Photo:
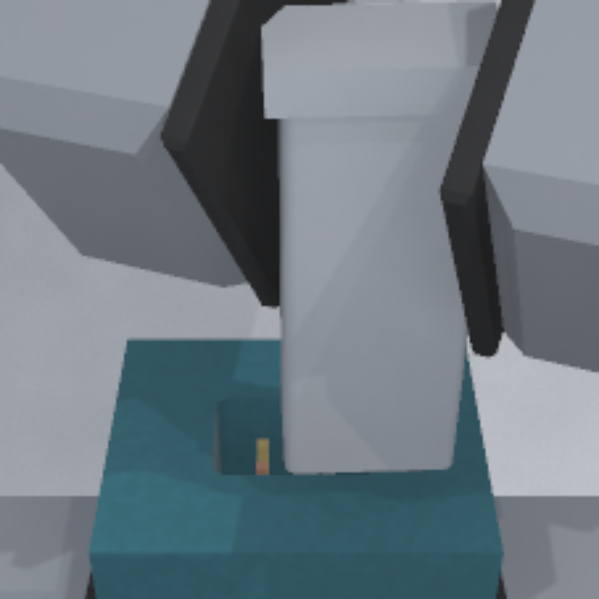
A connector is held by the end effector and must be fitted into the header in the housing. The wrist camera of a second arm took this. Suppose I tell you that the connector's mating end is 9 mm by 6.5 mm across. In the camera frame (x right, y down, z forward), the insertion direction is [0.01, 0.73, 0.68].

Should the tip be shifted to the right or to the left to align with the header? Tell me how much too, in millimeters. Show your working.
Tip at [364, 436], header at [295, 434]
Gap along the axis ≈ 2.6 mm
Pushed straight in, it lands at [362, 471]
Its miss has a component of 67.4 px to the right
Scale that way ≈ 17.29 px/mm
Offset = 67.4 / 17.29 = 3.9 mm
So: Left, 3.9 mm
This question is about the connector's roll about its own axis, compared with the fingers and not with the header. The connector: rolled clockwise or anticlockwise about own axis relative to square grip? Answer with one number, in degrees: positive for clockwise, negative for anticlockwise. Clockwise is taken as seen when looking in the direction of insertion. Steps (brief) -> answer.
Across its tip, its midline runs from [282, 438] to [445, 434]
Square in the fingers, that would run from [289, 417] to [442, 456]
So it's rolled about 25° anticlockwise
So: -25
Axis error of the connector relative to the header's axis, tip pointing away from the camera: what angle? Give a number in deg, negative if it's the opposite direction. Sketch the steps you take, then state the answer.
Tip at [364, 436]
20 mm back along its center line: [382, 86]
If it were straight, that would be at [382, 86]
The difference has a component of 0.0 px further from the camera
At about 9.69 px/mm, that's 0.0 / 9.69 = 0.0 mm
Its tail end leans asin(0.0 / 20) = 0° that way
So: 0
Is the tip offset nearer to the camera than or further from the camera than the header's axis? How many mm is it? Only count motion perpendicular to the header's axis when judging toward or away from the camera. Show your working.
Tip at [364, 436], header at [295, 434]
Gap along the axis ≈ 2.6 mm
Pushed straight in, it lands at [362, 471]
Its miss has a component of 34.5 px nearer to the camera
Scale that way ≈ 11.29 px/mm
Offset = 34.5 / 11.29 = 3.1 mm
So: Nearer, 3.1 mm
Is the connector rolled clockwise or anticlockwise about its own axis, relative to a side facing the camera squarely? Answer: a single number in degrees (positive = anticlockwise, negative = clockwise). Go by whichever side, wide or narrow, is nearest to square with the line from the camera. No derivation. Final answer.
7
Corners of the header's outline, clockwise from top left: [217, 397], [374, 397], [380, 475], [210, 475]
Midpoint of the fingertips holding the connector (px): [344, 263]
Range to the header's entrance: 6.9 cm
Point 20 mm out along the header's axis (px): [296, 110]
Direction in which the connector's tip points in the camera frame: [0.01, 0.73, 0.68]
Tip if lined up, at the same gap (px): [295, 400]
